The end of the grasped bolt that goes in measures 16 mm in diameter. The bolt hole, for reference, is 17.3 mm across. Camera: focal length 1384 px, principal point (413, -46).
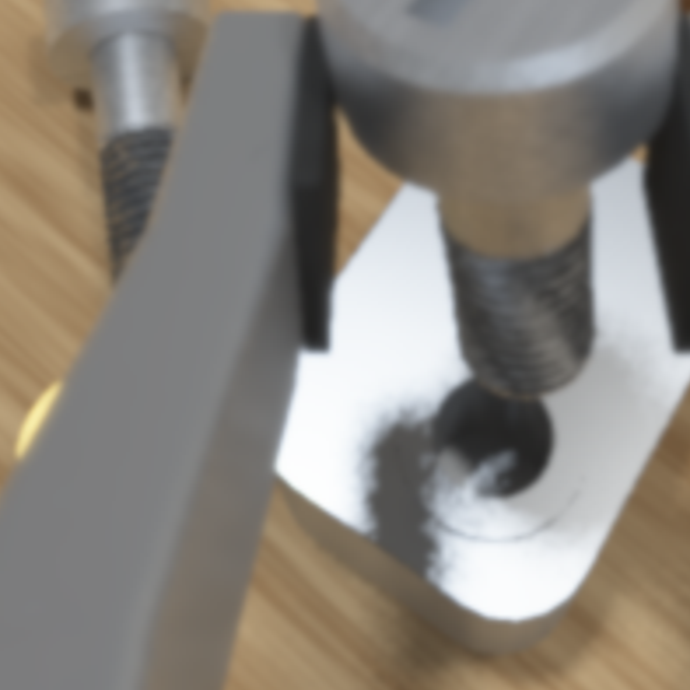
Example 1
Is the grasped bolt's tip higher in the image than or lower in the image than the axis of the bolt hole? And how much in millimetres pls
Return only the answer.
Lower, 1 mm

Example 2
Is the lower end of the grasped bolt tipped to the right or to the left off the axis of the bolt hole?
Right

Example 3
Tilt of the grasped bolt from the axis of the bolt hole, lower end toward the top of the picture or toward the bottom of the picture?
Down

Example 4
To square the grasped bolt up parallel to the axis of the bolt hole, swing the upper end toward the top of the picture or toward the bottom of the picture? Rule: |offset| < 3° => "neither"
Down

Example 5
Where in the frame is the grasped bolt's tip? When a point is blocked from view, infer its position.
(526, 337)

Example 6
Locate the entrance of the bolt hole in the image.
(493, 434)

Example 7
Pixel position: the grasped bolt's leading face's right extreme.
(590, 334)

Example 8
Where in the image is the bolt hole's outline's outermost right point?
(554, 434)

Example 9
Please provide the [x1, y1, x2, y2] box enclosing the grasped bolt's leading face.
[462, 282, 590, 396]

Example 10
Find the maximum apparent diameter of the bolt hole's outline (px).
127 px

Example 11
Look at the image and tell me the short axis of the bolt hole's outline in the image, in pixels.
121 px

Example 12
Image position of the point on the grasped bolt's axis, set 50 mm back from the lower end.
(500, 39)

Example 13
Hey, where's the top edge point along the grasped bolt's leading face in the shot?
(523, 282)

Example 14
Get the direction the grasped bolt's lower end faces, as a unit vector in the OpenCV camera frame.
[0.10, 0.72, 0.69]

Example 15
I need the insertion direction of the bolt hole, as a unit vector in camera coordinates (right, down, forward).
[0.01, 0.55, 0.84]

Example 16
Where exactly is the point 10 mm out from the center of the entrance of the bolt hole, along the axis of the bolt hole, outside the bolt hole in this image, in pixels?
(496, 415)

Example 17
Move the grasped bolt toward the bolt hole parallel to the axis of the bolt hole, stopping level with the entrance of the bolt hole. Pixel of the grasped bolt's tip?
(505, 439)

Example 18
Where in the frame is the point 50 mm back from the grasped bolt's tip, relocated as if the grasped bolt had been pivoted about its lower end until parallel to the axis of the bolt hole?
(563, 146)
